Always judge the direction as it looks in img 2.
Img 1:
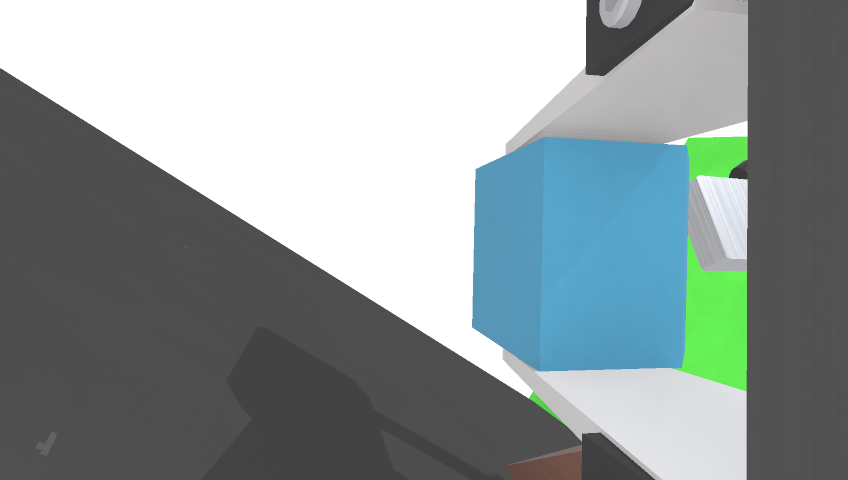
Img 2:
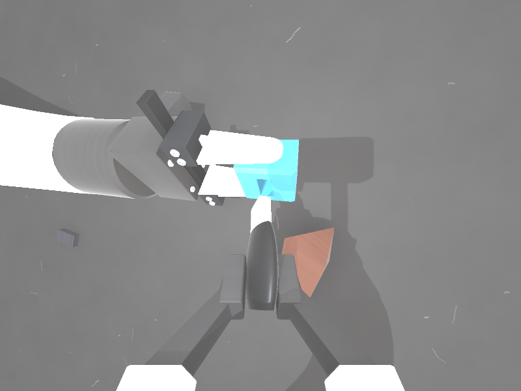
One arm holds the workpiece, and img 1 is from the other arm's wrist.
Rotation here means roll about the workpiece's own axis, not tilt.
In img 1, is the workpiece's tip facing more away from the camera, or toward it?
Toward
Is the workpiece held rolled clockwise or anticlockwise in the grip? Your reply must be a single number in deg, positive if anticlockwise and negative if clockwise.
-17
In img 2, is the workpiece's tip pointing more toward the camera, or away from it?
Away
